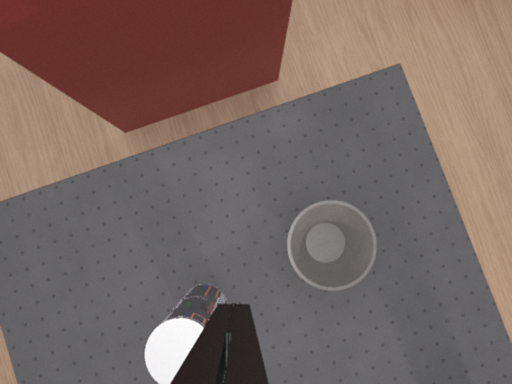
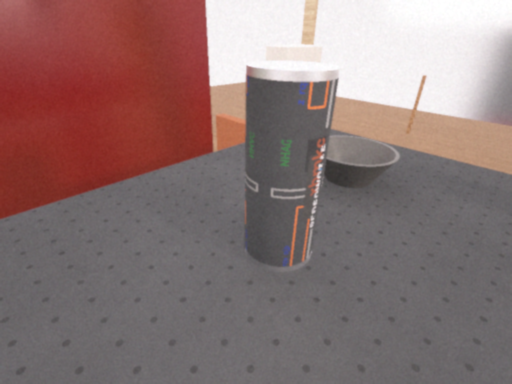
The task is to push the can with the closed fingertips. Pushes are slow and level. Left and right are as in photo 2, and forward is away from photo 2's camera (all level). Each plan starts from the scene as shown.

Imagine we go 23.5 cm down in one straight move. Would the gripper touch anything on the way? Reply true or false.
false

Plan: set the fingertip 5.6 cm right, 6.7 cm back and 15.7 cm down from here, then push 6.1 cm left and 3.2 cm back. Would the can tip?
Yes

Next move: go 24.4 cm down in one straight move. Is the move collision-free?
Yes
